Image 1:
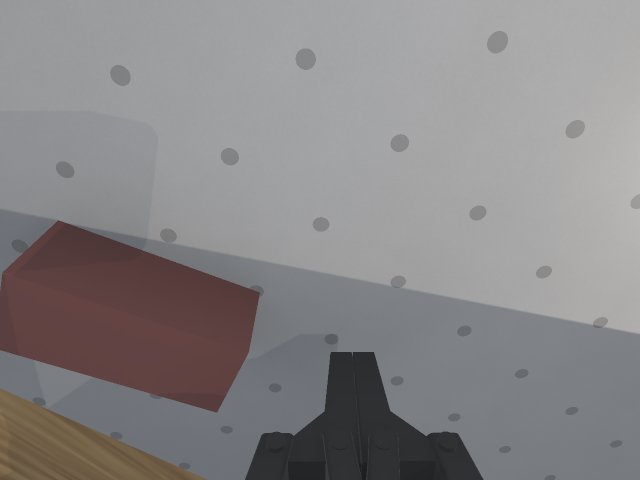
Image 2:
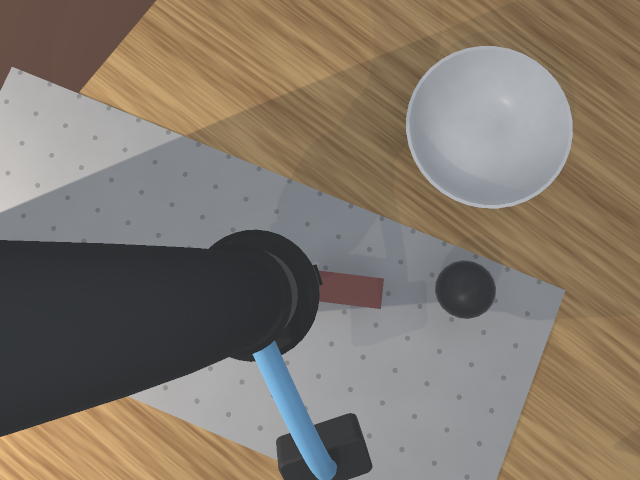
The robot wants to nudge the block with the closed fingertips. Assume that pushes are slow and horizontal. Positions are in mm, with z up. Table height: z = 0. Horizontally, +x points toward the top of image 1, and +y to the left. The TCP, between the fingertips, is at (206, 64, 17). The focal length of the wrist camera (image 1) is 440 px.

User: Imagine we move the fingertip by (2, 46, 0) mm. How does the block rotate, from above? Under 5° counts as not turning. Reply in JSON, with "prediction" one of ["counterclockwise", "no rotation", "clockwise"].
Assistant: {"prediction": "clockwise"}
